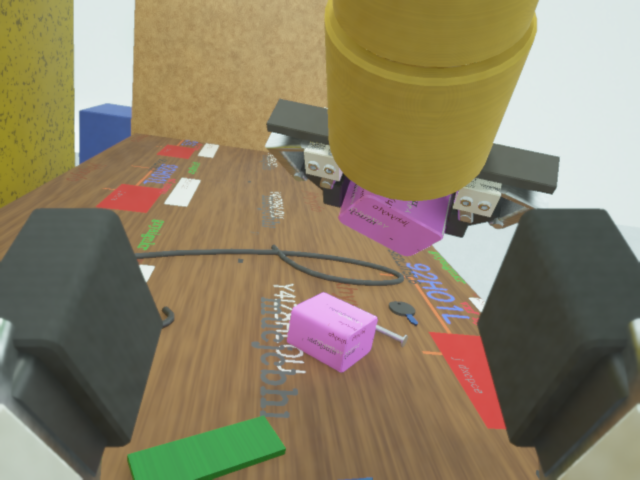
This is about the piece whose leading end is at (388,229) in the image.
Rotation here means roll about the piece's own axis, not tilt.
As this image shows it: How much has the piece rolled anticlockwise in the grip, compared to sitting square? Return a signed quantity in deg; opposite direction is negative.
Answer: -29
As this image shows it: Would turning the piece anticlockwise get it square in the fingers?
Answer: Yes
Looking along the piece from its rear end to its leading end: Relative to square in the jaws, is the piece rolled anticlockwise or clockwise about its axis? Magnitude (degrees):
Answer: 29 degrees anticlockwise
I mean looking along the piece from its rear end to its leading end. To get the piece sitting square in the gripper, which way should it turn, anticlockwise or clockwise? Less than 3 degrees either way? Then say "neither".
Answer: Clockwise
